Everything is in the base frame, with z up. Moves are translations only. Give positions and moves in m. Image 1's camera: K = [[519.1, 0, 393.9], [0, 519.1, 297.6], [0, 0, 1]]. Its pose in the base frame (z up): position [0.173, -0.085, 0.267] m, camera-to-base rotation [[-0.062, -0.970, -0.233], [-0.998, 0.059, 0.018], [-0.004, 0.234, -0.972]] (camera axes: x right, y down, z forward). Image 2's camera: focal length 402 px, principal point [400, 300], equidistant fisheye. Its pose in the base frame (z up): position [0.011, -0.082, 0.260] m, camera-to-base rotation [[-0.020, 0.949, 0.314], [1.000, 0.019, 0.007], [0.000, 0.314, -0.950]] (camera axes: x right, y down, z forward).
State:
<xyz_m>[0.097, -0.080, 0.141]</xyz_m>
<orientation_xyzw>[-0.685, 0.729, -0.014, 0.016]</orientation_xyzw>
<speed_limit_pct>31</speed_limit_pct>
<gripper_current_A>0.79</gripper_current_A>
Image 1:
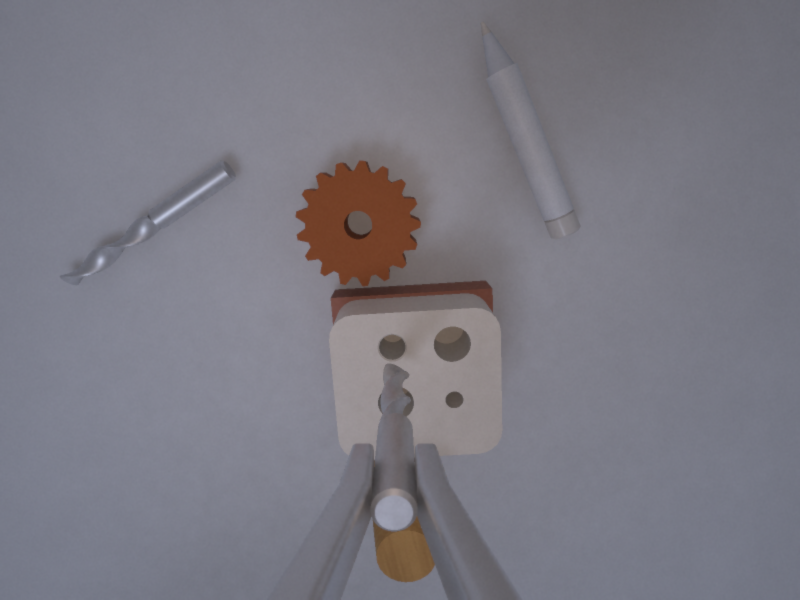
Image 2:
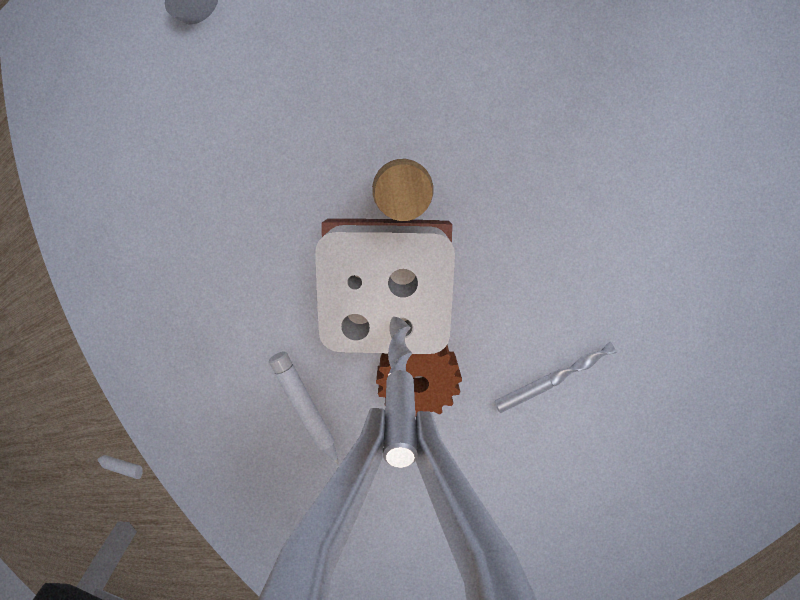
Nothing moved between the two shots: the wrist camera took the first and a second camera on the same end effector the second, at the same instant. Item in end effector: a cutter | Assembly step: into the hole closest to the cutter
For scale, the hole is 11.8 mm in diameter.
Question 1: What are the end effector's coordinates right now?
[0.097, -0.080, 0.141]
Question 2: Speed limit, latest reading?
31%
